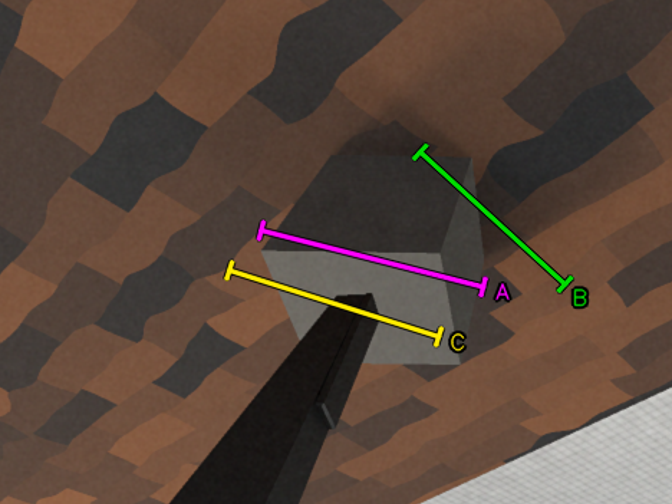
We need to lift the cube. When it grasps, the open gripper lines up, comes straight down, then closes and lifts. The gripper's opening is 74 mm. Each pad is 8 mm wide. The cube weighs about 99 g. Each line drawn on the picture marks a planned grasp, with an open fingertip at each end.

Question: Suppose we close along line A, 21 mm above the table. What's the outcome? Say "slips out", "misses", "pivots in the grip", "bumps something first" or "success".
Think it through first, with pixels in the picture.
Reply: Open fingertips: [261, 230] and [483, 287]
Way in: clear.
The fingers overlap it by 27 mm from their tips.
Width at the pads: 51 mm
Once gripped, the pads press on it about 15° from head-on.
Weight: about 99 g
Center of mass: [393, 256], 7 mm horizontally from the middle of where it's gripped
The pads can hold that.
Answer: success
